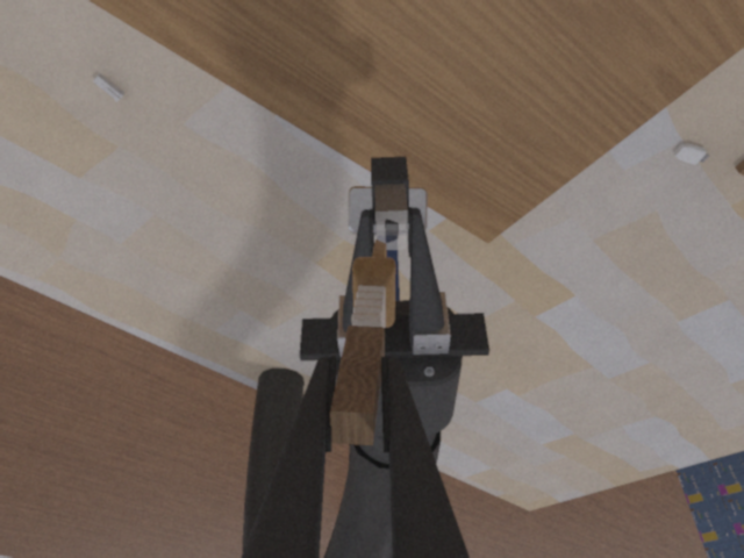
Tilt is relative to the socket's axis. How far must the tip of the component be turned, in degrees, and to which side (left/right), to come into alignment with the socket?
4.7 degrees, left
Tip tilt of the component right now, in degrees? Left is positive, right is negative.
-4.7°
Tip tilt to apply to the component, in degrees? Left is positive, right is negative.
+4.7°
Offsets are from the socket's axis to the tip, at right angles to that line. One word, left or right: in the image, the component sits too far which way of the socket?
left
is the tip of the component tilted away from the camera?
yes
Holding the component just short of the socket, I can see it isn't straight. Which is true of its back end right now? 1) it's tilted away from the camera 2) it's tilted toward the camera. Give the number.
2
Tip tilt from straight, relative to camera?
7.9° away from the camera.
